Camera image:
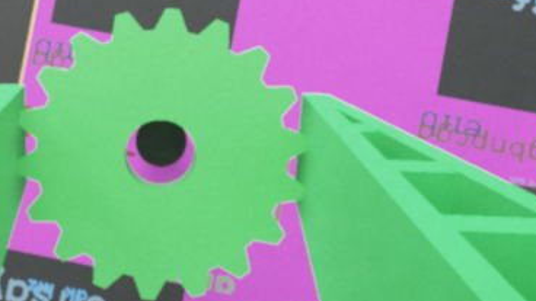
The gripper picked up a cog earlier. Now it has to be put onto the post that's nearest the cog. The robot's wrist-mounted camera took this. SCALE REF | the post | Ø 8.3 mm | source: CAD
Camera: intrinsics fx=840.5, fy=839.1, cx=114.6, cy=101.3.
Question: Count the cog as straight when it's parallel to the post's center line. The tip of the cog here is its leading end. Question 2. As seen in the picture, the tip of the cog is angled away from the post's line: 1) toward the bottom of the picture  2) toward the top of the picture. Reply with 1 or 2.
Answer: 2
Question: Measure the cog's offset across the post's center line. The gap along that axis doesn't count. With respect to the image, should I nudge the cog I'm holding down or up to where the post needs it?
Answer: up
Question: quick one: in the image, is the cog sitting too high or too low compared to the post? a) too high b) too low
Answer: b
